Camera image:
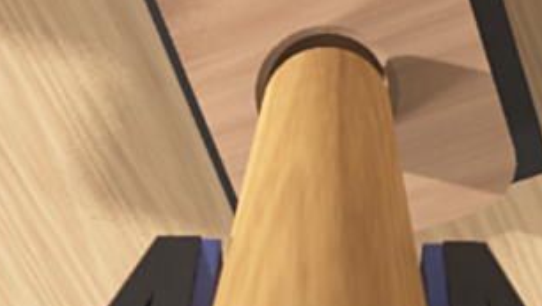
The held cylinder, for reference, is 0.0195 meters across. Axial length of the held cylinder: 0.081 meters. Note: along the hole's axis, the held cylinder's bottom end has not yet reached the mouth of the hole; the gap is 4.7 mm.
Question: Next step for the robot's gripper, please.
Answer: It's lined up and straight, so guide it straight in.
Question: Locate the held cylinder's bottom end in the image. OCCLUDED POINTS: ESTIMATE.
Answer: (327, 104)
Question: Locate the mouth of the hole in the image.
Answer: (327, 95)
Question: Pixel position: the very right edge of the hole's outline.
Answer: (388, 96)
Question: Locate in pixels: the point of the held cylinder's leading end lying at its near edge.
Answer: (328, 56)
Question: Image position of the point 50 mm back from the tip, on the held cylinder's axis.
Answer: (322, 250)
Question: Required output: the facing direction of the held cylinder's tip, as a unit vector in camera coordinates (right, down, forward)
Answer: [-0.03, -0.30, 0.95]
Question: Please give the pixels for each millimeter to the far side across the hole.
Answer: 5.9
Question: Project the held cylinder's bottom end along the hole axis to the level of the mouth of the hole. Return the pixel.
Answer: (327, 95)
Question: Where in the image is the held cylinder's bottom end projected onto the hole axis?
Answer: (327, 104)
